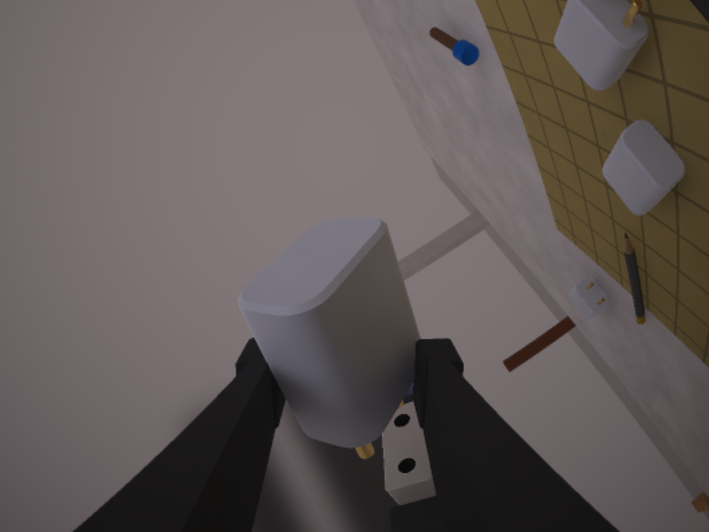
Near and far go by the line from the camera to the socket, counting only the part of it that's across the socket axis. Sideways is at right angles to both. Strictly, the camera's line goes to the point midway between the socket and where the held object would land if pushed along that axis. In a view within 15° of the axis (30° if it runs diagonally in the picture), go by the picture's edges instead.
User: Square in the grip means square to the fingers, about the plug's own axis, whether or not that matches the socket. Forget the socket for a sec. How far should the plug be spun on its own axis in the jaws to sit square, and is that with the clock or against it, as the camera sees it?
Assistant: 30 degrees against the clock
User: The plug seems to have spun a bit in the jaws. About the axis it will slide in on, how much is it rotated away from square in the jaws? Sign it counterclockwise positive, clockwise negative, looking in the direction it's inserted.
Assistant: -30°
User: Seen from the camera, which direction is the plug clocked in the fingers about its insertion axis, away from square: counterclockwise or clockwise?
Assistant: clockwise
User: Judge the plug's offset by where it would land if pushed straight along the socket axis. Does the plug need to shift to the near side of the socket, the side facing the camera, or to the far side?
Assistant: far
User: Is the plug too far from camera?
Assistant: No
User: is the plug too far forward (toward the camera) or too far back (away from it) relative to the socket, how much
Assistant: too far forward, 5 mm
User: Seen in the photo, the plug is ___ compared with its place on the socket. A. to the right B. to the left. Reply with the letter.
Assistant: B
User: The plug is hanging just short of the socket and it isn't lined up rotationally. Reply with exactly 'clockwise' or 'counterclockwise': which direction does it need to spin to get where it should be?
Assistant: counterclockwise
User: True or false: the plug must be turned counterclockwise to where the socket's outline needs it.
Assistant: True
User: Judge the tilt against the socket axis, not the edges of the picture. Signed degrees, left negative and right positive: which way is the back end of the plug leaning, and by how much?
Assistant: +8°
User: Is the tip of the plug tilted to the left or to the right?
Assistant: The tip is tilted to the left.
